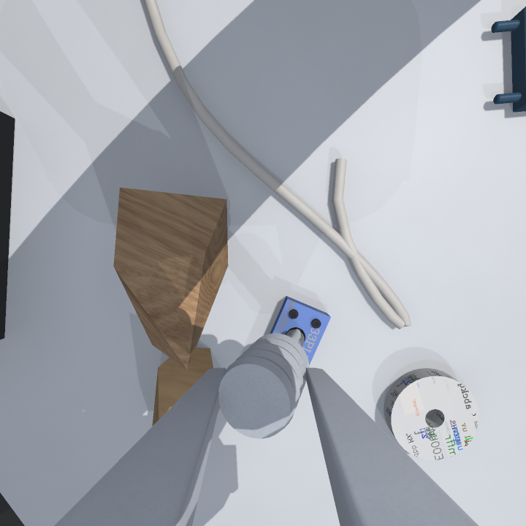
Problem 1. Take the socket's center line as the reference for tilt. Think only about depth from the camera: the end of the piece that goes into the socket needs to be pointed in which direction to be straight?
Toward the camera

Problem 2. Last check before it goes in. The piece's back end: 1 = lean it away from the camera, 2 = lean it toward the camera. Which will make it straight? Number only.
1

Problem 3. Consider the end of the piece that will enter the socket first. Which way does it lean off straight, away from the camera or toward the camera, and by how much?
Away from the camera, 6°

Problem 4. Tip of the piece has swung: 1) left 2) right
2

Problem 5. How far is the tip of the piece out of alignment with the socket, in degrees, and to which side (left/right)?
16 degrees, right
